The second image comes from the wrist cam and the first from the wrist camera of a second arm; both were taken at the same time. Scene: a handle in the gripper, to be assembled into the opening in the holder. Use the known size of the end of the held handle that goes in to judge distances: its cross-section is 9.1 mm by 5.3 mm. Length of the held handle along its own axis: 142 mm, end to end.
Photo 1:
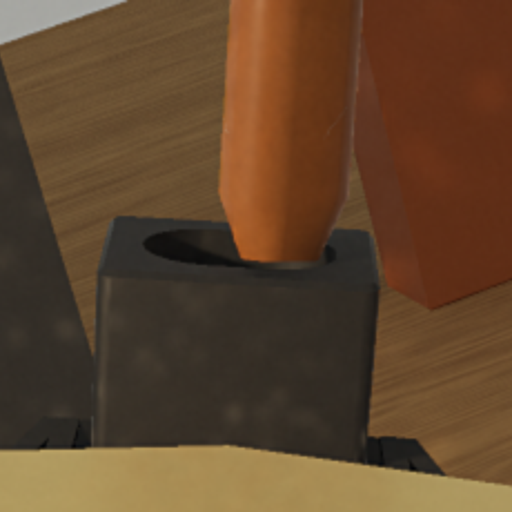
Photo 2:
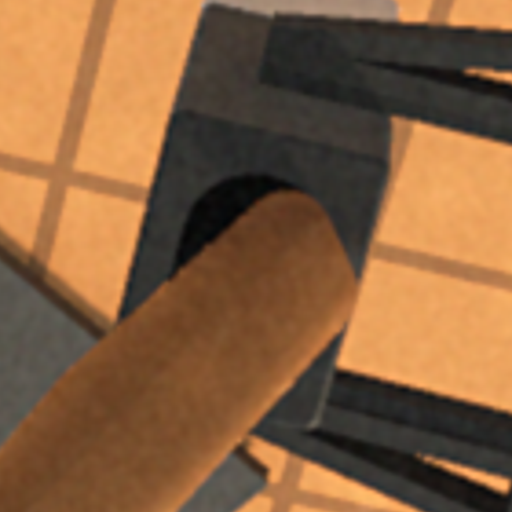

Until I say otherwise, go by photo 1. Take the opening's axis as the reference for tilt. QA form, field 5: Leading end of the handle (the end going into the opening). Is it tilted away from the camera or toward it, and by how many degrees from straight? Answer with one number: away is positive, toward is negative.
-10°

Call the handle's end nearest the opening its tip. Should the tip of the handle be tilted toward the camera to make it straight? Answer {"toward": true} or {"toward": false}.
{"toward": false}

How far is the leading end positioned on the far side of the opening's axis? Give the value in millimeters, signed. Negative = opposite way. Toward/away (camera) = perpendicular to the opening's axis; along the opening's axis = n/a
-3.7

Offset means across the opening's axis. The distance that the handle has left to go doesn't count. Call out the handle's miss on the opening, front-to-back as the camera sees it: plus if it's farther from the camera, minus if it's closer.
-3.7 mm

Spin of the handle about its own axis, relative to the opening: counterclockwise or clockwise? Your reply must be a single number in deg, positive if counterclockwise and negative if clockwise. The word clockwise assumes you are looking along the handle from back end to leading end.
41

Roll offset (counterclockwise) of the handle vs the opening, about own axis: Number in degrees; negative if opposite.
41
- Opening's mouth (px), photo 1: [240, 248]
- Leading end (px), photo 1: [279, 258]
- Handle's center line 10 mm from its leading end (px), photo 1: [290, 96]
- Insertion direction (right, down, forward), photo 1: [-0.05, 0.91, 0.42]
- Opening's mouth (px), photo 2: [244, 273]
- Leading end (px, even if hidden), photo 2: [314, 251]
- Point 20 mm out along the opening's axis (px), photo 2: [228, 359]
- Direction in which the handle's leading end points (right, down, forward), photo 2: [0.33, -0.35, 0.88]
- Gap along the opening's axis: 0.5 mm
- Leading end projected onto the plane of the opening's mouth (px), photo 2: [314, 249]
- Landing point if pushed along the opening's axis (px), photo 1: [279, 266]

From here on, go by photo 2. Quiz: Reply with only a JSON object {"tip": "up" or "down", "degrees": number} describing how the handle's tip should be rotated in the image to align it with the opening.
{"tip": "up", "degrees": 2}

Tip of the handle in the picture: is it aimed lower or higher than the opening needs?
lower
